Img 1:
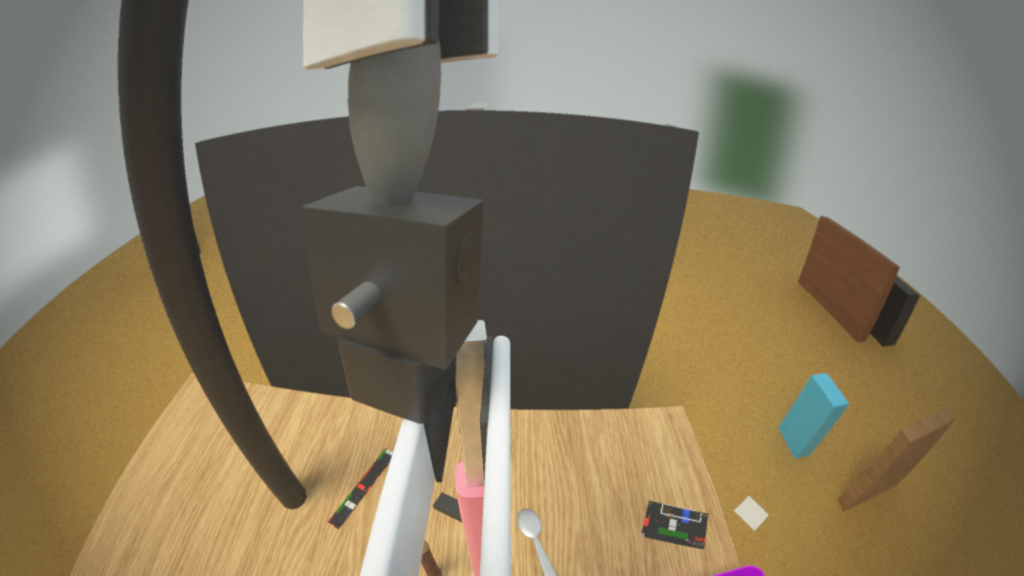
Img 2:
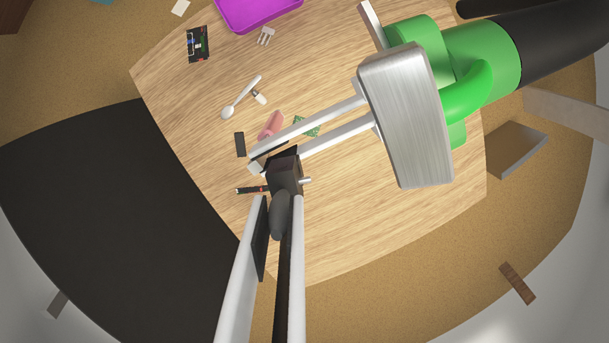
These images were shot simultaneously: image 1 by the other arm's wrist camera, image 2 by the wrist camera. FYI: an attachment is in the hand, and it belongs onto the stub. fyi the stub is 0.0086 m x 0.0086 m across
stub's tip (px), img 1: x=467, y=330
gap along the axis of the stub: 0.0008 m

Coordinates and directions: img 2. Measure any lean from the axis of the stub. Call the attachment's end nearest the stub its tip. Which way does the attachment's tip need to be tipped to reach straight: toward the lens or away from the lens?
Toward the lens, by 3.3°.

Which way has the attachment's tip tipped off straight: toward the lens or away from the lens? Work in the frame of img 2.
Away from the lens, by 3.3°.
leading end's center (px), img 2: x=289, y=167
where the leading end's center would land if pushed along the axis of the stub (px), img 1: x=405, y=389
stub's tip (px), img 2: x=254, y=168

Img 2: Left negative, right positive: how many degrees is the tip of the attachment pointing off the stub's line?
2.7°

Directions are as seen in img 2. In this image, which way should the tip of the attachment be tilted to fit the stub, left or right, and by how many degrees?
Left, 2.7 degrees
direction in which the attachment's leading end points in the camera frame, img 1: [-0.08, 0.89, 0.46]
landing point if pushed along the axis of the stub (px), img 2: x=289, y=167

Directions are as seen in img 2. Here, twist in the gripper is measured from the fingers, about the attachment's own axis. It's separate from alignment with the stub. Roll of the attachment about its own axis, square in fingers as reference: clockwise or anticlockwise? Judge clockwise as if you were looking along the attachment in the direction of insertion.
anticlockwise
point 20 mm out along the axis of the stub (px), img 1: x=462, y=251

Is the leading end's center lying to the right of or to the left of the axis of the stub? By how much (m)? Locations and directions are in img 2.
right, 0.0221 m

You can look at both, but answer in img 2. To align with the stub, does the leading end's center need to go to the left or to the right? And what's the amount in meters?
left, 0.0221 m

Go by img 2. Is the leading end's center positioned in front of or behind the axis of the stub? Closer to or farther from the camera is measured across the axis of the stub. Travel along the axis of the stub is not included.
in front
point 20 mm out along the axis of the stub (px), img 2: x=248, y=183

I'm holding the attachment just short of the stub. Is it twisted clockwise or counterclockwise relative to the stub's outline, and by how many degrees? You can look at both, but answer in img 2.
Clockwise, 23.2 degrees.
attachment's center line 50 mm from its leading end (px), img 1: x=392, y=102
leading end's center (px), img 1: x=404, y=385
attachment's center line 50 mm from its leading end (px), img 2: x=281, y=209
